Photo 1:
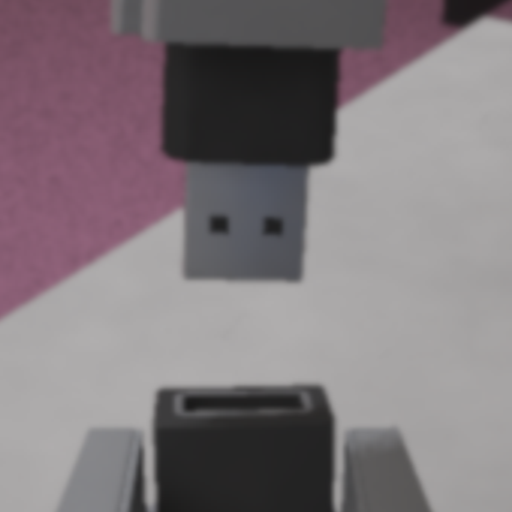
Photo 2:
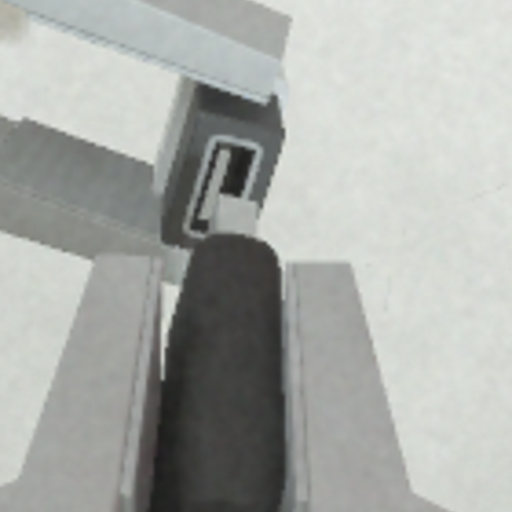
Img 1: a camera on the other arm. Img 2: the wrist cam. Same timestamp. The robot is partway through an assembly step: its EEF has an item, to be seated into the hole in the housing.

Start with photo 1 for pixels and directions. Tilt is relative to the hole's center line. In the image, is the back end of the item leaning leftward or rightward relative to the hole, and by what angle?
Rightward, 3°
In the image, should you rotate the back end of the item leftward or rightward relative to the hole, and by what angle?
Leftward, 3°
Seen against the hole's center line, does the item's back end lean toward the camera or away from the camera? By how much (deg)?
Toward, 1°
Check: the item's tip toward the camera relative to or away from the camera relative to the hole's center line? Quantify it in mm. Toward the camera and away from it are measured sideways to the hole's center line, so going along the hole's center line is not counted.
0.0 mm
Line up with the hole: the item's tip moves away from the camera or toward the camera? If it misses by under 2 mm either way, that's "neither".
neither
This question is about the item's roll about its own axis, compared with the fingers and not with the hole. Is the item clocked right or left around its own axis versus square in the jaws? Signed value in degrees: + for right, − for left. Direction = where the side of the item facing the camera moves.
-13
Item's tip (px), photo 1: [241, 275]
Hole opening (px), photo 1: [242, 402]
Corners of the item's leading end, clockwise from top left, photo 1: [181, 268], [298, 271], [303, 283], [182, 280]
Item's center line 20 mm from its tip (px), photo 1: [251, 77]
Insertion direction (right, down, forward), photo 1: [0.01, 1.00, 0.09]
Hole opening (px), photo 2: [222, 190]
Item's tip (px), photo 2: [224, 243]
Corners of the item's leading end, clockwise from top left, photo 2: [218, 192], [258, 201], [230, 291], [191, 282]
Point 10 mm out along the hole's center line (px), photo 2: [223, 227]
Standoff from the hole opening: 13.8 mm
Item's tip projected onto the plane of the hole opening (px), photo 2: [221, 190]
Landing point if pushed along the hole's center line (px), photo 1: [242, 403]
